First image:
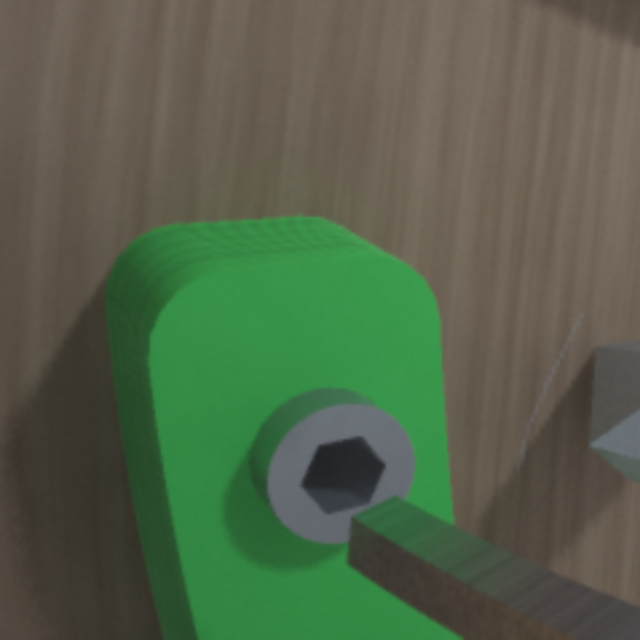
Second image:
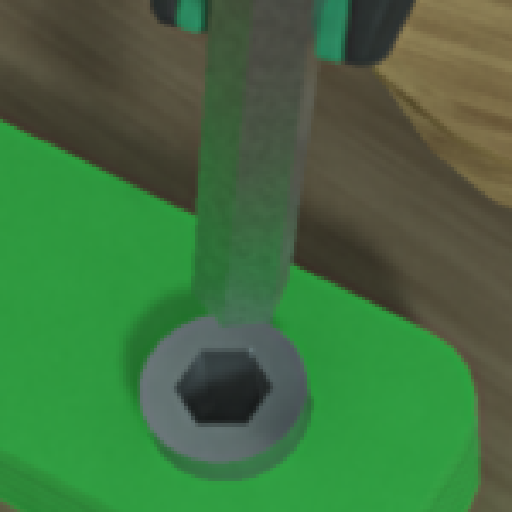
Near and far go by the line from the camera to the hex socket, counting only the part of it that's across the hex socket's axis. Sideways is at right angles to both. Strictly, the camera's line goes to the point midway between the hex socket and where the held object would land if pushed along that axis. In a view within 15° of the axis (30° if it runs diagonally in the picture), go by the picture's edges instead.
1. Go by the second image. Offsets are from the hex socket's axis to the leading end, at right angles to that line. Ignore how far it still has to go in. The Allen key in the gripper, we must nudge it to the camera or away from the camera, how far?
To the camera, 1.7 mm.

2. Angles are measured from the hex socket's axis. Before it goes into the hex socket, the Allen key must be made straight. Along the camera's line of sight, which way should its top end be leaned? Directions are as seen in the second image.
Away from the camera

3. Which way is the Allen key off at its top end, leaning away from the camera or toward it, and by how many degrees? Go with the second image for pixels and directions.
Toward the camera, 7°

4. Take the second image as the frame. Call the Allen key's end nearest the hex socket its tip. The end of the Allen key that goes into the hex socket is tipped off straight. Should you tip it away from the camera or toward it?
toward

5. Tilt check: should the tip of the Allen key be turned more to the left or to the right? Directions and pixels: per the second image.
right

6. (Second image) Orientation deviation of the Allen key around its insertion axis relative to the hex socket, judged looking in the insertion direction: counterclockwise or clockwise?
counterclockwise

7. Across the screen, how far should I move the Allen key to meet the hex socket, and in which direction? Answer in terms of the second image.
3.9 mm to the left
